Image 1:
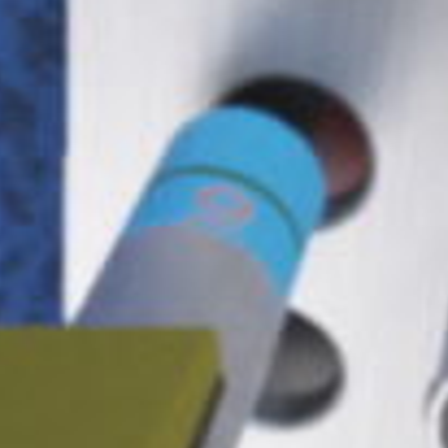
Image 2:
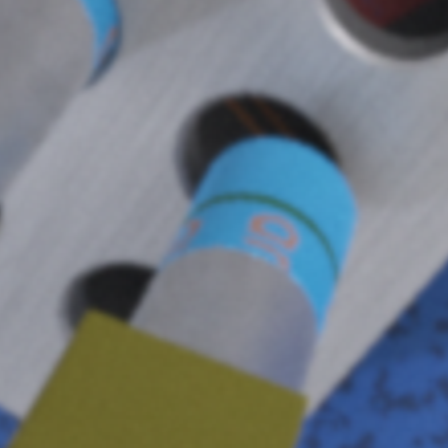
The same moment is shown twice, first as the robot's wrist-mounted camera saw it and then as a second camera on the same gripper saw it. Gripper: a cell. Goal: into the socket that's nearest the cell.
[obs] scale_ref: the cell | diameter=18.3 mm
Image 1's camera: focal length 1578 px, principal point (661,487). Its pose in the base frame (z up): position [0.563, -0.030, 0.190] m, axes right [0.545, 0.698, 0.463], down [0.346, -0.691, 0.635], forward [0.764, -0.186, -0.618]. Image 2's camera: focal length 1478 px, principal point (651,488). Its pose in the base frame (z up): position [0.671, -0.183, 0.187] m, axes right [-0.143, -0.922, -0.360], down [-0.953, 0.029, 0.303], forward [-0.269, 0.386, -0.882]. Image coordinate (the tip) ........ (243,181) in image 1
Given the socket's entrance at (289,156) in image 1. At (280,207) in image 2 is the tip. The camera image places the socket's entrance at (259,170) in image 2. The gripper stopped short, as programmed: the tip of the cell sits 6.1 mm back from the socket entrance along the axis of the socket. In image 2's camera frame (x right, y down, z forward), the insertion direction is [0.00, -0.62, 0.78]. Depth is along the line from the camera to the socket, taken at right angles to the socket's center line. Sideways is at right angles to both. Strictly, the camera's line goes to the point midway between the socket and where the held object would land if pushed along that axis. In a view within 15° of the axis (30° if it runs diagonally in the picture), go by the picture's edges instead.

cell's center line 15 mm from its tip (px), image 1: (214,248)
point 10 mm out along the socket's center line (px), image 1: (272,198)
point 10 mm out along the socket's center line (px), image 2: (241,208)
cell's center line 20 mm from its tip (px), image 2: (245,292)
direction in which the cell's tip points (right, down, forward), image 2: [0.00, -0.62, 0.78]
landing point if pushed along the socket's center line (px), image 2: (290,183)
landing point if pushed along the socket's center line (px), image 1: (254,156)
